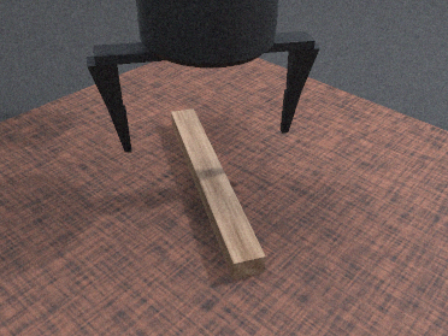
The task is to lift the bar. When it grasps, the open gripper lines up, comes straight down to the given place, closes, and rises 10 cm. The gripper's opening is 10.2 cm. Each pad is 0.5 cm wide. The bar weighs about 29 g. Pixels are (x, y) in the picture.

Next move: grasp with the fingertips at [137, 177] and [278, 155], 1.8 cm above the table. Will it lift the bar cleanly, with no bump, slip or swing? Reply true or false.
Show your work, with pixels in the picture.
Way in: clear.
Between the pads: nothing. They close 0.4 cm short of it.
Answer: false
